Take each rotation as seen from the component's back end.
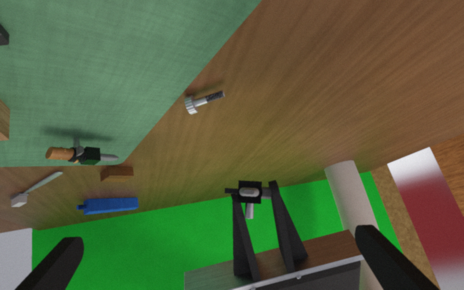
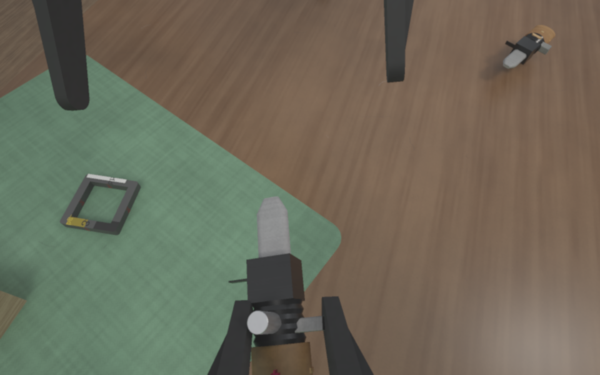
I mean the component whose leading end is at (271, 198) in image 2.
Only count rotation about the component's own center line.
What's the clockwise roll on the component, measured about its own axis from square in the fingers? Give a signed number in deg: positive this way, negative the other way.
-18
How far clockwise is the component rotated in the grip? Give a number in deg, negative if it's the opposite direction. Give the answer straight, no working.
-18
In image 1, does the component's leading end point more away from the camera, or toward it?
Toward
